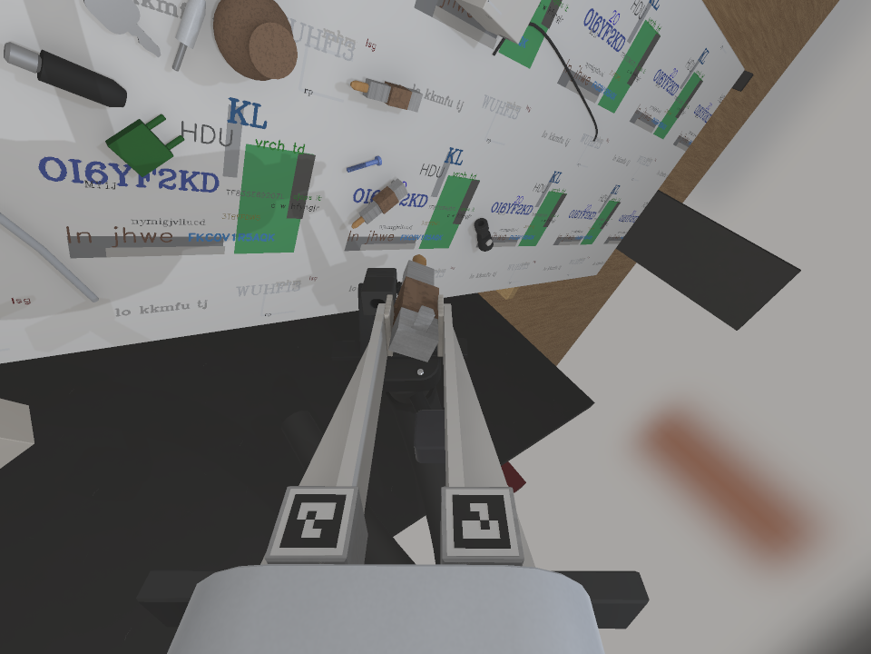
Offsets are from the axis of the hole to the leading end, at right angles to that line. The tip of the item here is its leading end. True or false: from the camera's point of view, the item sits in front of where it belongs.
True

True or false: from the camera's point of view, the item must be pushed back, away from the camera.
True

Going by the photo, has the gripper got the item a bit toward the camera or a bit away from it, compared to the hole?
A bit toward the camera, 34.4 mm.

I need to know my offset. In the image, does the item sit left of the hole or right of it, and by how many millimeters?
Right of it, 19.0 mm

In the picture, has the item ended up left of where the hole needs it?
No

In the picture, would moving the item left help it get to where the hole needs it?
Yes

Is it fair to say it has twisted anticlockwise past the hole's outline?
No

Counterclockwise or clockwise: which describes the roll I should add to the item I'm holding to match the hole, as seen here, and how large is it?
Counterclockwise, 22.1°.

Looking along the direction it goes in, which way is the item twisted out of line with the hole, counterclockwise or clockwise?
It's twisted 22.1° clockwise out of line.

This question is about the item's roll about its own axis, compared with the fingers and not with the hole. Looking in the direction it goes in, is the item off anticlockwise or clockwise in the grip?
clockwise

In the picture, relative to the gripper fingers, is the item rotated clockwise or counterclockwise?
It's rotated clockwise.
